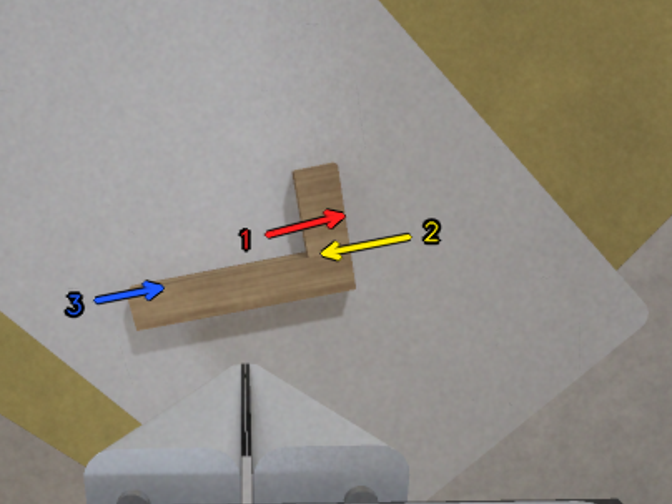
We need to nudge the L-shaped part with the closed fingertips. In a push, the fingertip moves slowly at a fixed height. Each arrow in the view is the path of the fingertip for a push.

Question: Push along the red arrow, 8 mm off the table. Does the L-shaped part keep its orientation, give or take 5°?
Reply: No
